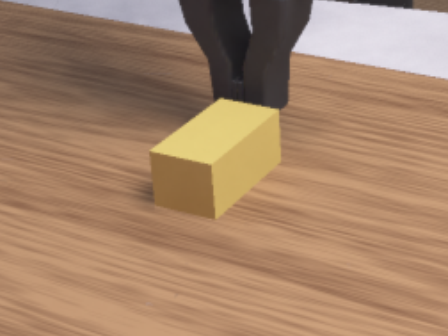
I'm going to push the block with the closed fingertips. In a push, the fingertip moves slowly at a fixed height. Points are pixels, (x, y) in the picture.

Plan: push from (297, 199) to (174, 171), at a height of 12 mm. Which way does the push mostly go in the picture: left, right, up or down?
left

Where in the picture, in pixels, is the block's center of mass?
(218, 156)

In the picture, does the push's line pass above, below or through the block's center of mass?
Below it

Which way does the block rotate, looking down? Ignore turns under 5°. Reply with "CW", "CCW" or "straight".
CW
